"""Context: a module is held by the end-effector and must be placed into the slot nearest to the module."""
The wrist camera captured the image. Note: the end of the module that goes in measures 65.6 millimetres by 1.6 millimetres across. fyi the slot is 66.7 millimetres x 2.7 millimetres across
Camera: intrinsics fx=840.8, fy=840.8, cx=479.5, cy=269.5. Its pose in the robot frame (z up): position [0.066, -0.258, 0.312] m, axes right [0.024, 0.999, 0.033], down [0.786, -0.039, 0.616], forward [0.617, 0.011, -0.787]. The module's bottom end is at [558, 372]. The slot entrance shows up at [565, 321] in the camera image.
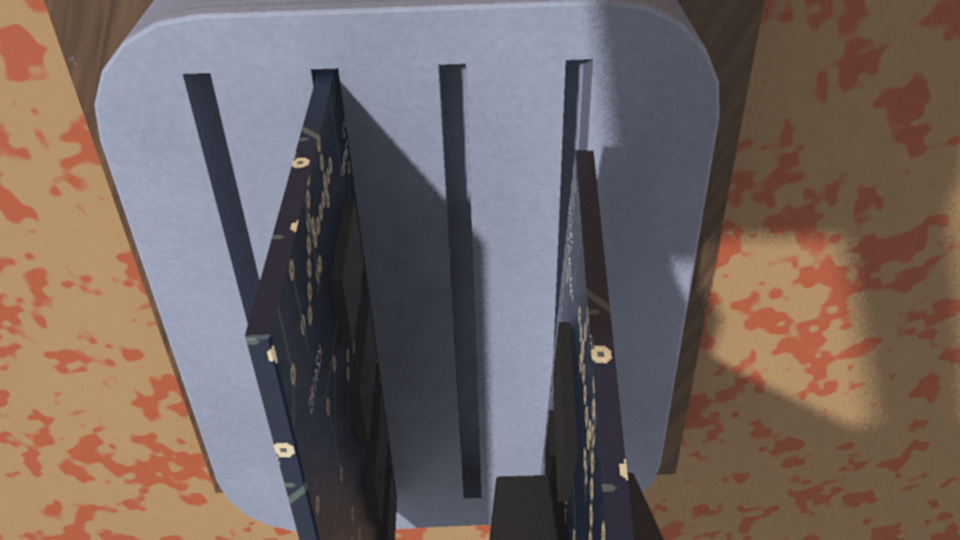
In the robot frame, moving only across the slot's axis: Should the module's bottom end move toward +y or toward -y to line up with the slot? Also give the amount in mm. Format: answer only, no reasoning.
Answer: +y, 1.5 mm
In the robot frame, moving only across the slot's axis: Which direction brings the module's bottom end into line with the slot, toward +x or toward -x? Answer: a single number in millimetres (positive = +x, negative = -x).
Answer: -2.2
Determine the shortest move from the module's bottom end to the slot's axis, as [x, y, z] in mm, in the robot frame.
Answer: [-2.2, 1.5, 0.0]
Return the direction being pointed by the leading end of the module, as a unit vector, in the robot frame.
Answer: [-0.15, 0.06, -0.99]
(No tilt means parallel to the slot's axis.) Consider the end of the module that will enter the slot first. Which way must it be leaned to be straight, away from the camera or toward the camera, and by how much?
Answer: Away from the camera, 8°
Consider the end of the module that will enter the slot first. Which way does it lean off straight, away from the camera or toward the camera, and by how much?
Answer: Toward the camera, 8°
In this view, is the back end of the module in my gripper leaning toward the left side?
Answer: Yes
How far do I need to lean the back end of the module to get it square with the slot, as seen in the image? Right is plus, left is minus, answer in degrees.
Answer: 5°
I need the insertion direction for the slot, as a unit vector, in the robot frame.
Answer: [0.00, 0.00, -1.00]
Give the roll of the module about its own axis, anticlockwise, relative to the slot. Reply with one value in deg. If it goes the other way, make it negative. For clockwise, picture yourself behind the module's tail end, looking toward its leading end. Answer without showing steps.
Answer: -1
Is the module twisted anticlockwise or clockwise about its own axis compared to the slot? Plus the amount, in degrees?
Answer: clockwise, 1°
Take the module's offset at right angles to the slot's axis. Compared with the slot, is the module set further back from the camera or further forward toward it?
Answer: Further back
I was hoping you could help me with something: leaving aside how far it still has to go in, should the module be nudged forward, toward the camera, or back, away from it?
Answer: forward
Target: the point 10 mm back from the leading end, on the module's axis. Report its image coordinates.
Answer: [561, 448]
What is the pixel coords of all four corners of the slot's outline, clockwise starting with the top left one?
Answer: [565, 62], [593, 61], [565, 493], [547, 494]
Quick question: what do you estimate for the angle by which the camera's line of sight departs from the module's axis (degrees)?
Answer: 54°
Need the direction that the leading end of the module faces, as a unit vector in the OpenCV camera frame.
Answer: [0.03, -0.73, 0.68]
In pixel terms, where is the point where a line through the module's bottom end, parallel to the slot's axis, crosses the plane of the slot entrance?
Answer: [552, 335]
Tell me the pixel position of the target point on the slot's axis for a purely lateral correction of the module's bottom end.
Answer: [571, 358]
